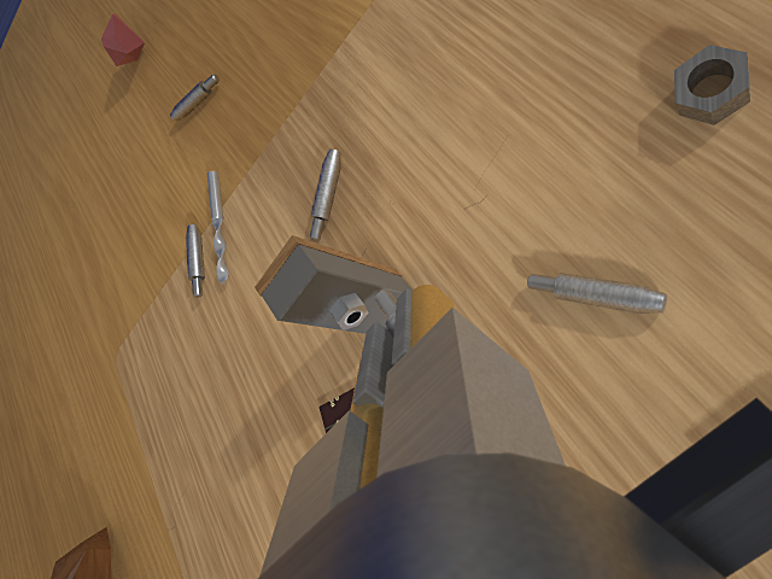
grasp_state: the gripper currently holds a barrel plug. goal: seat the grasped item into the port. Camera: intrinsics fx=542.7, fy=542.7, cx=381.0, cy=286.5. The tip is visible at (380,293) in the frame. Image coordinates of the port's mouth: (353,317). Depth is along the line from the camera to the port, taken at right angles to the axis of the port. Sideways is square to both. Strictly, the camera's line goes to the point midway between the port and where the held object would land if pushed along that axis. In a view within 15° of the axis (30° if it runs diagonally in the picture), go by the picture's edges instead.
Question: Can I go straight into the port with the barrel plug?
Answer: No. Swing the barrel plug's back end 3 degrees right, pivoting on its tip. Shift the barrel plug 12.2 mm left and 20.8 mm farther from the camera. Then slide it straight in.

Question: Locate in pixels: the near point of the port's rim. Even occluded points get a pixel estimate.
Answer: (350,314)

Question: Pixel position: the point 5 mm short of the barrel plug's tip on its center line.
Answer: (388,304)

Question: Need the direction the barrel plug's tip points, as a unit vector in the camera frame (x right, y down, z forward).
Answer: [-0.49, -0.69, 0.53]

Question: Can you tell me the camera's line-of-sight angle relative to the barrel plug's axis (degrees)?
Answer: 58 degrees

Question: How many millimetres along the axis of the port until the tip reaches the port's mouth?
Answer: 11.9 mm

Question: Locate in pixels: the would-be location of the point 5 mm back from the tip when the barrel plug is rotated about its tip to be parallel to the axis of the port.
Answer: (389,304)

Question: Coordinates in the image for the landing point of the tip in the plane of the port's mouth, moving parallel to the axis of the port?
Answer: (361,269)
